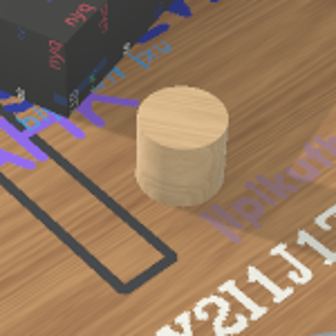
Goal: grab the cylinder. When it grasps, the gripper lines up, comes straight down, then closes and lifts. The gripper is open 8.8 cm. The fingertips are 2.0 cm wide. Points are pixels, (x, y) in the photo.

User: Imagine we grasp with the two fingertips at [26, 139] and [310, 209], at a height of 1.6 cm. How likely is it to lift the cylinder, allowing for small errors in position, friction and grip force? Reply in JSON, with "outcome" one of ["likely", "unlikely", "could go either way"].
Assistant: {"outcome": "could go either way"}
